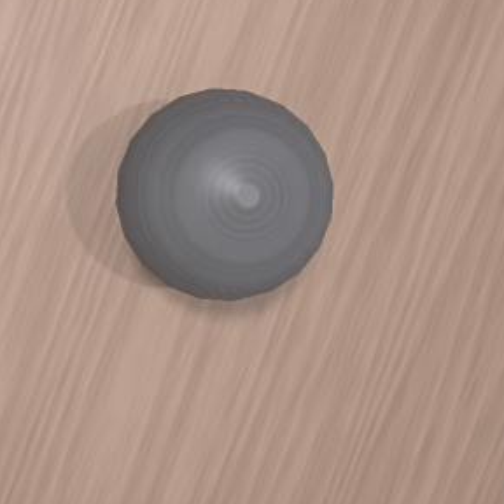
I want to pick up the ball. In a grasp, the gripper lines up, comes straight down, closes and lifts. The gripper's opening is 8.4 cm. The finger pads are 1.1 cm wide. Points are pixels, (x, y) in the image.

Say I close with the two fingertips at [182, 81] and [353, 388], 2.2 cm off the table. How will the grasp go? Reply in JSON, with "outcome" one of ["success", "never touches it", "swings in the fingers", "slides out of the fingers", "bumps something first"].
{"outcome": "success"}
